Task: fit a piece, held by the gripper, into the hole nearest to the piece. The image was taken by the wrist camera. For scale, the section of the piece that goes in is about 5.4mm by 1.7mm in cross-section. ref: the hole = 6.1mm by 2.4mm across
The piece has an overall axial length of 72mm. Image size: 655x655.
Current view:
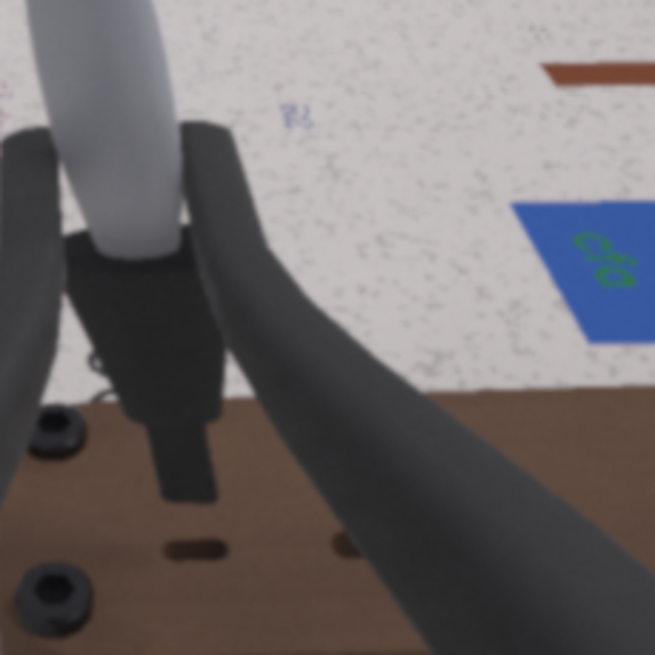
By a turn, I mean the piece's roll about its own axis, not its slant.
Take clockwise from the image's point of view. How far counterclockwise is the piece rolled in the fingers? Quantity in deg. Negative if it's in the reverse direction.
-18
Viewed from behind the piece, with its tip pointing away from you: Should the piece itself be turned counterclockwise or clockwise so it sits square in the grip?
Counterclockwise
